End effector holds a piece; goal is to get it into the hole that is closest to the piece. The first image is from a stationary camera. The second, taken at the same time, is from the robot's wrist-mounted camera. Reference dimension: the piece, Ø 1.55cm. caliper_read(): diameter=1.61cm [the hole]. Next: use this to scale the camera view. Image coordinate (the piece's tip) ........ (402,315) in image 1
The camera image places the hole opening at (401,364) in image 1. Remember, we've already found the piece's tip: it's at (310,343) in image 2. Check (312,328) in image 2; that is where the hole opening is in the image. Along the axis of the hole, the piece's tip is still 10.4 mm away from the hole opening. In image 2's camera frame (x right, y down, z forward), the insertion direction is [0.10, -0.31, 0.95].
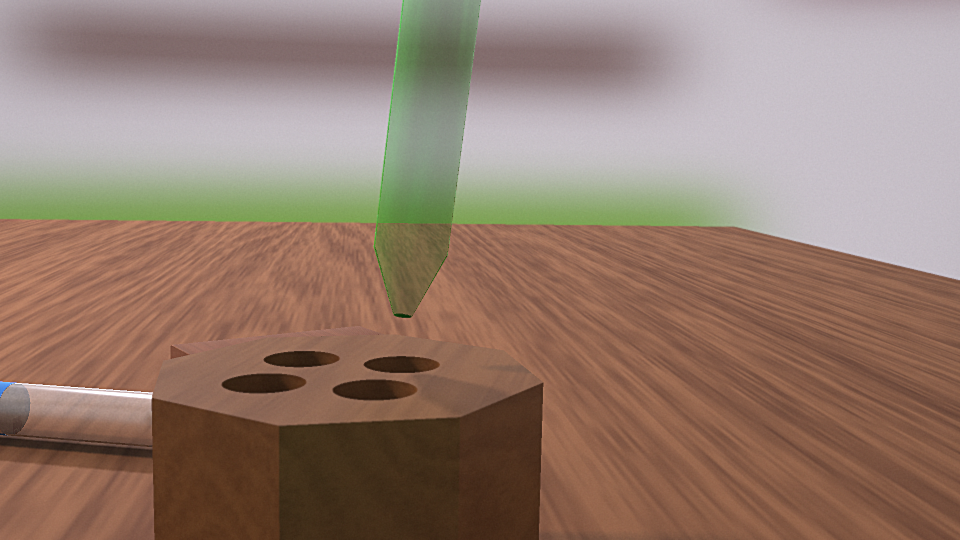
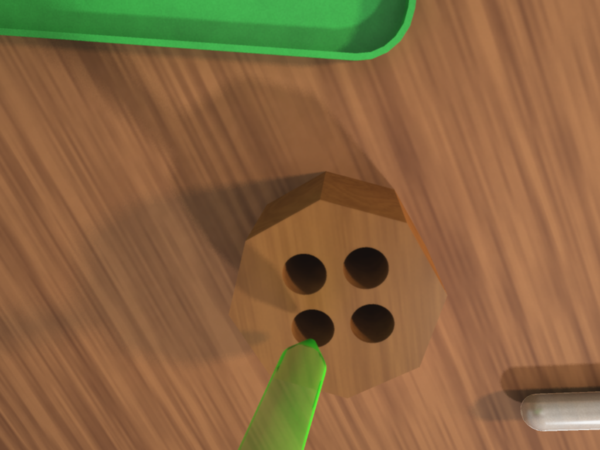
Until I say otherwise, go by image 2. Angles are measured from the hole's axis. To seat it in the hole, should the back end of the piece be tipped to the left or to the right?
right

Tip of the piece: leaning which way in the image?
Right
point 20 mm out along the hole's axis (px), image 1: (403,270)
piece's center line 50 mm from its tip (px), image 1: (432,76)
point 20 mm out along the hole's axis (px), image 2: (308,358)
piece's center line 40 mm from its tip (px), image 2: (283,417)
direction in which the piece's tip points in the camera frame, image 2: [0.22, -0.29, 0.93]
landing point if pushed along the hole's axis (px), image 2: (312,328)
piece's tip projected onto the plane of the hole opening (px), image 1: (402,364)

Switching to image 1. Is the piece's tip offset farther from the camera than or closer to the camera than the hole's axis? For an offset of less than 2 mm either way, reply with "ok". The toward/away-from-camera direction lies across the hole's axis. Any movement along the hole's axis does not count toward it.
ok
